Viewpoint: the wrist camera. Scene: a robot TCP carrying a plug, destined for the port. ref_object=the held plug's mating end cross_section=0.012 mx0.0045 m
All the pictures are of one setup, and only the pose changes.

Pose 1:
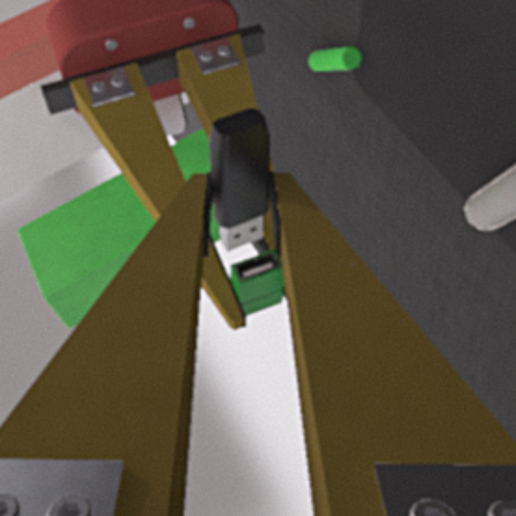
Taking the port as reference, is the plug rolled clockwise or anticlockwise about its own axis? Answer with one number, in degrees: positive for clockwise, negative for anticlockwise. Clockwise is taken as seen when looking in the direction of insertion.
-6

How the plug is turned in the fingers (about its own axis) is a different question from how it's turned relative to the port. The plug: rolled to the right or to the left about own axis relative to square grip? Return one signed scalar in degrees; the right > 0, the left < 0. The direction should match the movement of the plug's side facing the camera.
27

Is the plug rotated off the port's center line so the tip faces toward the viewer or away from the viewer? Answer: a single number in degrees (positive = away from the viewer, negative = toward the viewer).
-6

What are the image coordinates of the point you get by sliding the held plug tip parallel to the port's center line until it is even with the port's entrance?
(242, 267)

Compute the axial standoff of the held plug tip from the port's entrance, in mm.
15.5 mm

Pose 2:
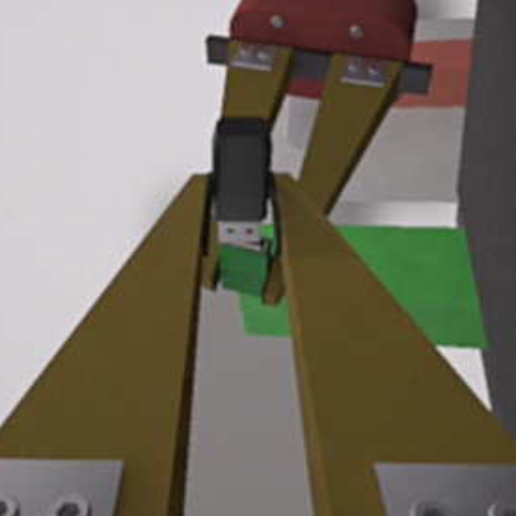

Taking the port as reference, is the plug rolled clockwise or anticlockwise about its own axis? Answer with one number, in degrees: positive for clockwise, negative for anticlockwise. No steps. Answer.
-17

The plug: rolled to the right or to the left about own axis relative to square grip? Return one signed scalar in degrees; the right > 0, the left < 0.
0

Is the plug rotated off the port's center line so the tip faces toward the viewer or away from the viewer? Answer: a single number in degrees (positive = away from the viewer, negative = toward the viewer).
4

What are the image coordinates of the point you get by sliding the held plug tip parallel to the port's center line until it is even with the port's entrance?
(240, 256)

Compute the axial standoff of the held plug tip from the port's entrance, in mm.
9.4 mm

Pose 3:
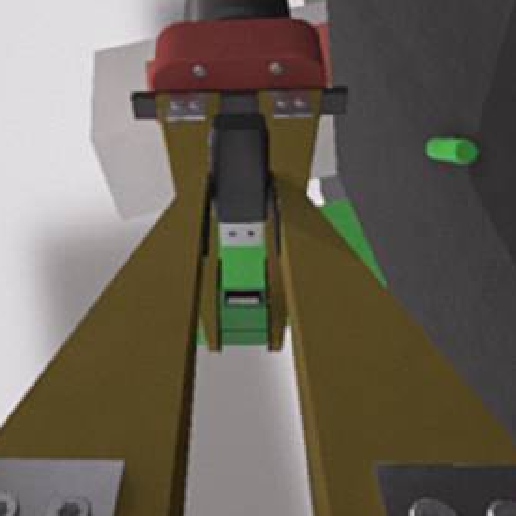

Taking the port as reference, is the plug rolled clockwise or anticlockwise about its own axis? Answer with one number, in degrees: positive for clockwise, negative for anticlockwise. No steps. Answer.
0

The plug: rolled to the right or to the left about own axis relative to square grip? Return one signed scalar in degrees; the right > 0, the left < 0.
0

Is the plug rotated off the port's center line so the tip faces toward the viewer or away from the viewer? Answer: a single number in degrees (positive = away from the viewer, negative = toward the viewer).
0

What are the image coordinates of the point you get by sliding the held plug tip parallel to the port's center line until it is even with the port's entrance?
(243, 296)

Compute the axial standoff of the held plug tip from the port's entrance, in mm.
28.9 mm

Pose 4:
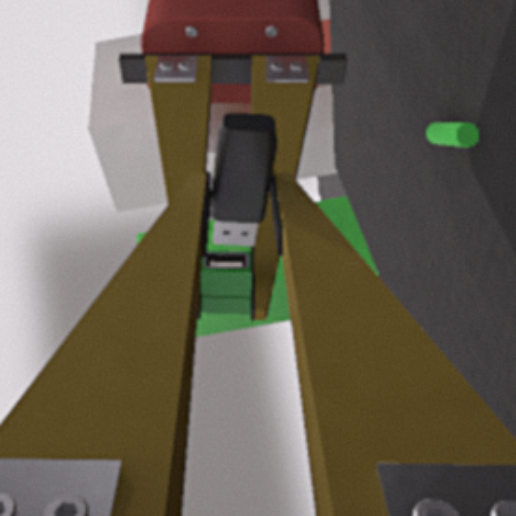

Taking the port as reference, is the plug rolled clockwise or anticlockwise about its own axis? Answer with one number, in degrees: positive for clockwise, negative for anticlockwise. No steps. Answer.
-1

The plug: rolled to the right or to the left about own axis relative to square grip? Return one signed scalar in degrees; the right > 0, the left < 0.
0

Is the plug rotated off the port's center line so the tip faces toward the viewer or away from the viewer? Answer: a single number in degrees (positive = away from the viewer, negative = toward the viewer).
0

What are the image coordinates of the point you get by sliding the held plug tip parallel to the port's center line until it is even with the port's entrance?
(233, 258)

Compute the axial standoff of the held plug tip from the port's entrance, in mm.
9.0 mm
